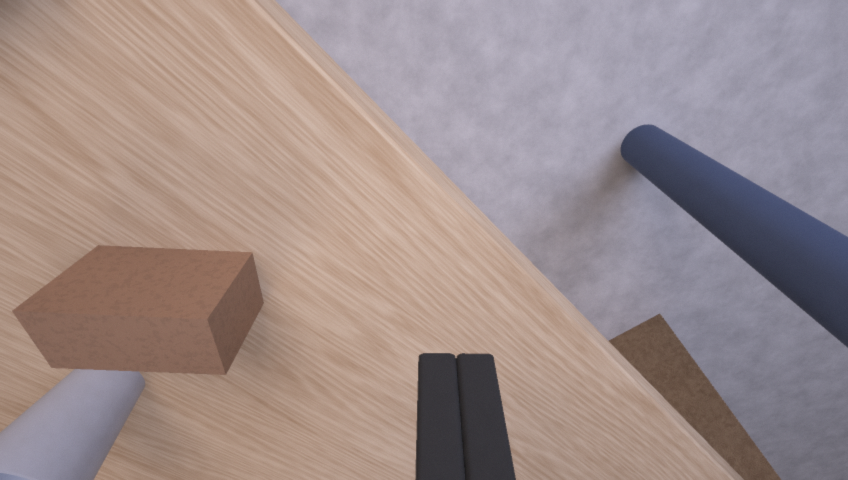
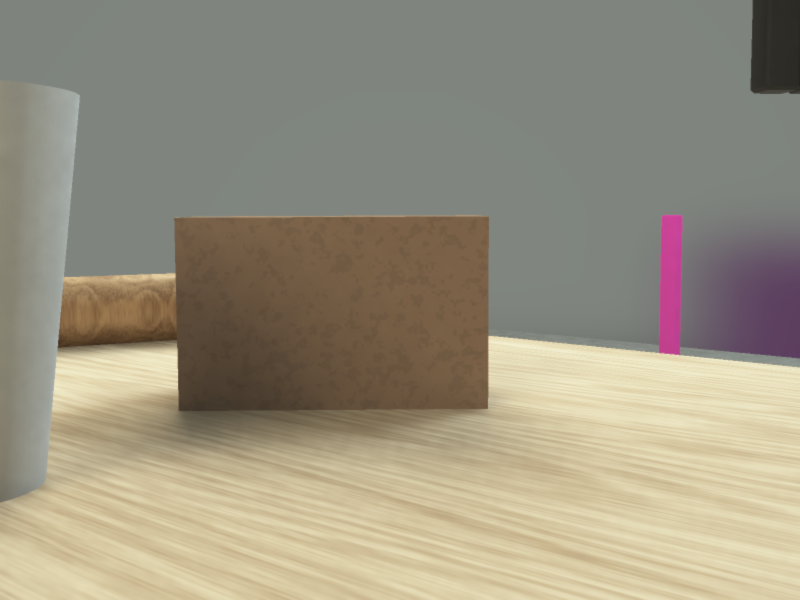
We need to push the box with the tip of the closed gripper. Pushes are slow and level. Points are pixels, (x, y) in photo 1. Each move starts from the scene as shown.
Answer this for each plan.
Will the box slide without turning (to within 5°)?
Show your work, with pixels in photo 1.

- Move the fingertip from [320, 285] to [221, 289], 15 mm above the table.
Center of mass: [158, 306]
The line of the push goes through the center of mass.
That leaves almost no lever to turn it.
Answer: Yes

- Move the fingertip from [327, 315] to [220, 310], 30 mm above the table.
Center of mass: [158, 306]
The line of the push goes through the center of mass.
That leaves almost no lever to turn it.
Answer: Yes
